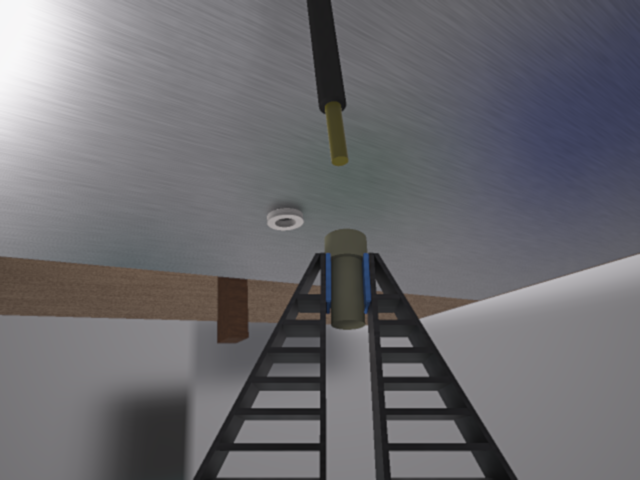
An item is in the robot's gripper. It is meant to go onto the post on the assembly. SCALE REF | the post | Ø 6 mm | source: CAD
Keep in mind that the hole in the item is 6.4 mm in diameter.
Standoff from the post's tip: 24.5 mm
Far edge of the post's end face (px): (340, 166)
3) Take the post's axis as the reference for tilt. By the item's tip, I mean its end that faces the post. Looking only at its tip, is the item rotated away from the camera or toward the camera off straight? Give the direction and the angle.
Away from the camera, 6.9°
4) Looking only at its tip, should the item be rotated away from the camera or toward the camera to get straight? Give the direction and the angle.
Toward the camera, 6.9°
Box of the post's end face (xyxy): [331, 156, 348, 166]
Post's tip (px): (340, 161)
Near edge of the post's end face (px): (339, 156)
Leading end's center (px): (345, 238)
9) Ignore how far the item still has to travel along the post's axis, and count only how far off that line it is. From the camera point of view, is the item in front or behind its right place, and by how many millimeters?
Behind, 10.1 mm
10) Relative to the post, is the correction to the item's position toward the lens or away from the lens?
Toward the lens
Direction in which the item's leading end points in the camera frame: [0.00, -0.87, 0.49]
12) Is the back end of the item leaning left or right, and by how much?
Left, 4.7°
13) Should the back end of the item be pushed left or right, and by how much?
Right, 4.7°
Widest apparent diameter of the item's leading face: 42 px
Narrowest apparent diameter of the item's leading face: 20 px
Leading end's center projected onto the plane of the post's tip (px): (337, 177)
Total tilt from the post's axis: 8.3°
